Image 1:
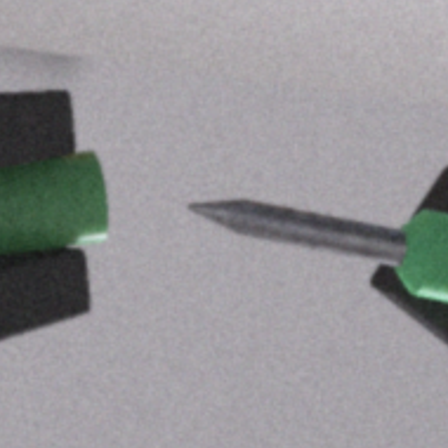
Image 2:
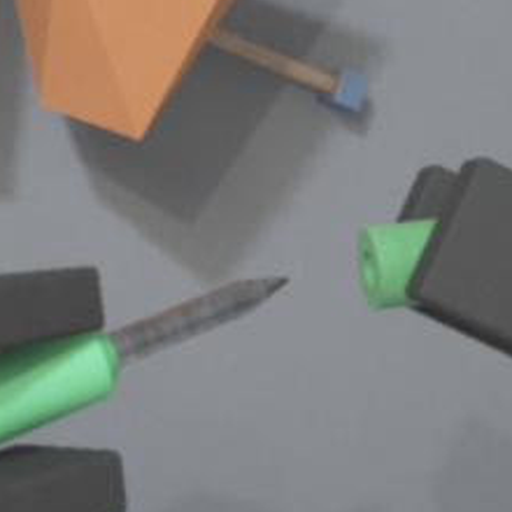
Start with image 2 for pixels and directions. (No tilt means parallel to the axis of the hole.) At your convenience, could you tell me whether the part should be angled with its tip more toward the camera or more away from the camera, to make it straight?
Toward

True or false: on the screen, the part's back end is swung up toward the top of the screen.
False

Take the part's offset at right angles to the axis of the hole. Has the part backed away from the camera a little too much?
No
